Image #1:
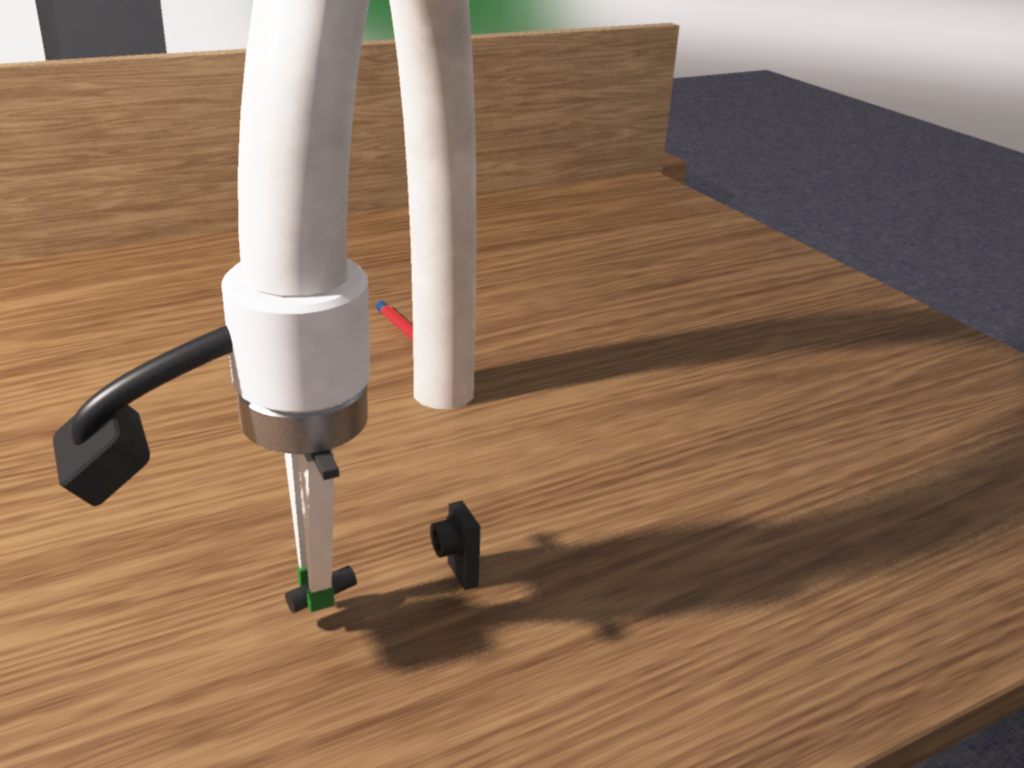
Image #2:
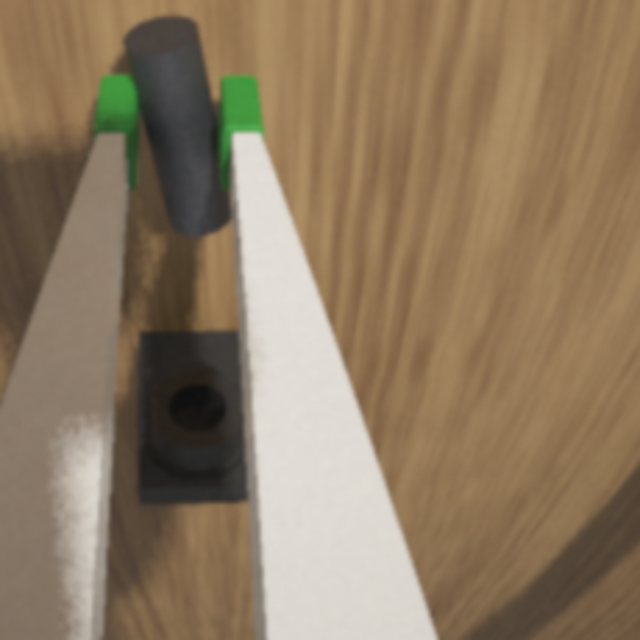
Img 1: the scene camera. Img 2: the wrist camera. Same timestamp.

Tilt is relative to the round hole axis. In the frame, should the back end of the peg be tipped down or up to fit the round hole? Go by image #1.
up

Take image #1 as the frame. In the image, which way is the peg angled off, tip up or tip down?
Tip up

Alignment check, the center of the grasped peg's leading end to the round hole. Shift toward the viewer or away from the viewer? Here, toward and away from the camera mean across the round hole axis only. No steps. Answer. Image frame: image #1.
Toward

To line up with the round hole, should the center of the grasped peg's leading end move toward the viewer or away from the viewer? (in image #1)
Toward

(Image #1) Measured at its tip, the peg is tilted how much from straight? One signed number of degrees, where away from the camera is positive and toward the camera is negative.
+5.7°

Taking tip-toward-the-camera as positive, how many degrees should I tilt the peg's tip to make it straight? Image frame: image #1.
5.7 degrees

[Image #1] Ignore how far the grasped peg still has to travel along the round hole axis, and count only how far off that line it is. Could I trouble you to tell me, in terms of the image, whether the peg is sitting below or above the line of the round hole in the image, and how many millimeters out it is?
Below, 7.9 mm

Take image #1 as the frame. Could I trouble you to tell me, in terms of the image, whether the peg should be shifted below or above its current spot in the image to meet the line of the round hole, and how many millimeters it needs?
Above, 7.9 mm

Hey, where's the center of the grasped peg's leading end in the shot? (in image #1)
(351, 575)

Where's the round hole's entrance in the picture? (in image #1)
(436, 540)

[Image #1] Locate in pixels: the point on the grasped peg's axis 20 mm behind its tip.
(323, 588)

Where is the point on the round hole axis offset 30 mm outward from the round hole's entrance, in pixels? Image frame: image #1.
(392, 551)

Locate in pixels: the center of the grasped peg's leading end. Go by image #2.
(201, 213)

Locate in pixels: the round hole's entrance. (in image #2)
(197, 407)

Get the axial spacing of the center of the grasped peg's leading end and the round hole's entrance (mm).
57.0

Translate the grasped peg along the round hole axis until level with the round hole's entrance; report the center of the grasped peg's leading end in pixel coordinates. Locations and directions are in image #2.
(196, 372)

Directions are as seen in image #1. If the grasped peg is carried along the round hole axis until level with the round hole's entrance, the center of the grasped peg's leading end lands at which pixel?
(436, 553)

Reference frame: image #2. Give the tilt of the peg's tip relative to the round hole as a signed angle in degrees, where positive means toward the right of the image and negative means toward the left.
+10.6°
